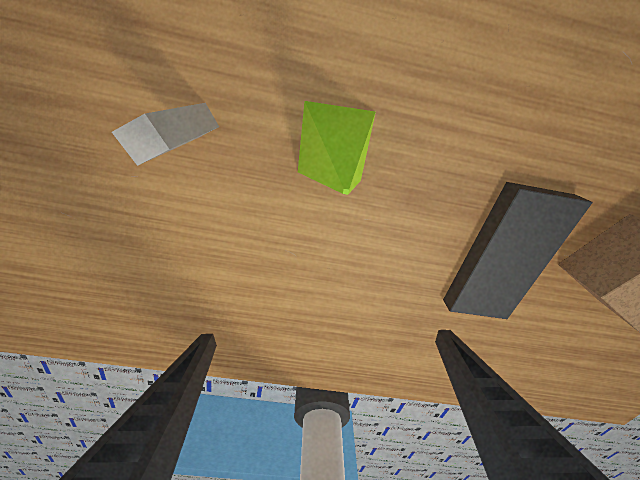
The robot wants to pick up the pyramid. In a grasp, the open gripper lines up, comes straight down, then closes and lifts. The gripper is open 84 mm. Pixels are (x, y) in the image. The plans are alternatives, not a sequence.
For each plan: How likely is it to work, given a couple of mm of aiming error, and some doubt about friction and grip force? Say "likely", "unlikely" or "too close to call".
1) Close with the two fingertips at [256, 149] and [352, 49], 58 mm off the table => unlikely
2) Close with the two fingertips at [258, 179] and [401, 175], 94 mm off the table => likely
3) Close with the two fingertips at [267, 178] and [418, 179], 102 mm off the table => likely
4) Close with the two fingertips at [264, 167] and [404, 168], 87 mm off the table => likely
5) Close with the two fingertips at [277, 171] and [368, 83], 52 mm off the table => unlikely
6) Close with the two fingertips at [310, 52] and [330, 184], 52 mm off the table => too close to call
